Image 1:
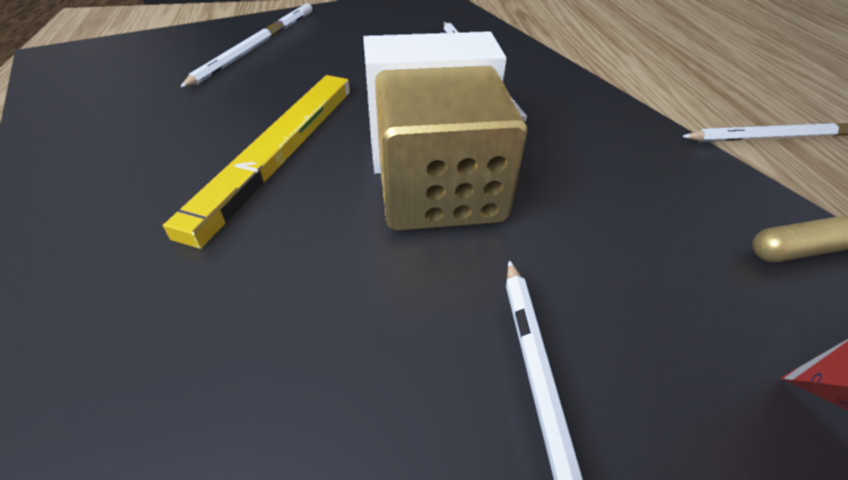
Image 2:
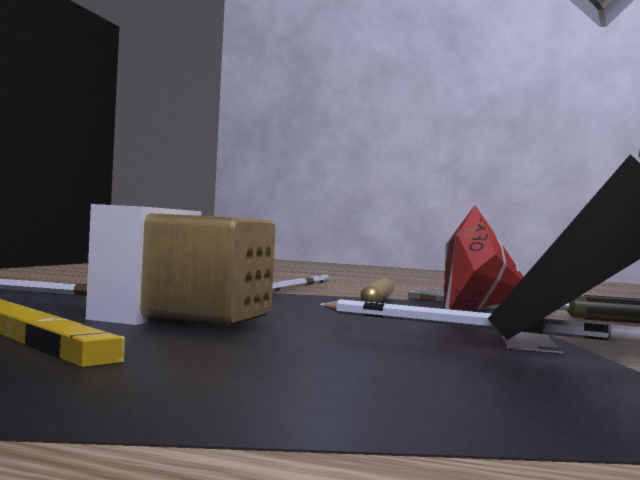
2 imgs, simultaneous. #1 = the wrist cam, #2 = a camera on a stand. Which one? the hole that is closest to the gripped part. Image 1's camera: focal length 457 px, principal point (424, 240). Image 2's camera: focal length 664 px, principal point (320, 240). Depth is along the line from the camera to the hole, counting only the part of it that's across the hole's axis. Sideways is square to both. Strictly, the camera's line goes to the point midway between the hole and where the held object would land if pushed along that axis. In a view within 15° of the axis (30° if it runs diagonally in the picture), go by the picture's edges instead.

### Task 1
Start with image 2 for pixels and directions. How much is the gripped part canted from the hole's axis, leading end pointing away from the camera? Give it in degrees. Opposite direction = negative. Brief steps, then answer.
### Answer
If it were straight, the gripped part would be seen about 73° from end-on
It's seen about 69° from end-on
Its tail end leans 73 - 69 = 4° nearer to the camera, so its leading end points further from the camera
Answer: 4

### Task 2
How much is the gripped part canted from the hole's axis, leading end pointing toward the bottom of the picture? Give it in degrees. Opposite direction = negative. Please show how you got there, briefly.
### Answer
Leading end at (320, 304)
50 mm back along its center line: (418, 314)
If it were straight, that would be at (420, 313)
The difference has a component of 0.6 px toward the bottom of the picture
At about 2.12 px/mm, that's 0.6 / 2.12 = 0.3 mm
Its tail end leans asin(0.3 / 50) = 0° that way
Answer: 0
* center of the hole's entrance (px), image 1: (489, 210)
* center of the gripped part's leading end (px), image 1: (509, 262)
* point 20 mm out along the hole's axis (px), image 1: (501, 244)
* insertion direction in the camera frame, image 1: [-0.13, -0.71, 0.69]
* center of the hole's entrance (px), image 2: (265, 299)
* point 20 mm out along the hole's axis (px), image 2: (302, 302)
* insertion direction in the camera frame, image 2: [-0.95, -0.06, 0.31]
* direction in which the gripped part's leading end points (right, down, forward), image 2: [-0.93, -0.05, 0.37]
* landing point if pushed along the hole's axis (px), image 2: (266, 299)
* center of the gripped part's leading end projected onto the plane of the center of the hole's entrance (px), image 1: (491, 210)

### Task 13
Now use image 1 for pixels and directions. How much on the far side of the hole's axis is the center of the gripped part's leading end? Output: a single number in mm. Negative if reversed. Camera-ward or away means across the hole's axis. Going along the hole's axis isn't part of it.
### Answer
0.5
